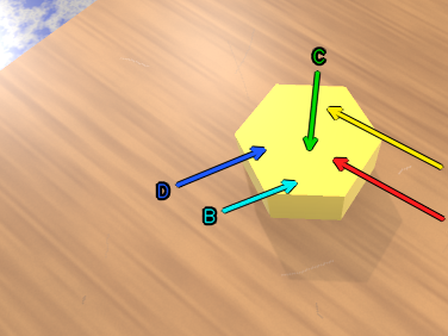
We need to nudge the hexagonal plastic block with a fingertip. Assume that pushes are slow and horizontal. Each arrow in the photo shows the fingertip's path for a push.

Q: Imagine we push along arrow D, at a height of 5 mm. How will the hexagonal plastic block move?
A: It slides, and turns clockwise by about 15° (seen from above).
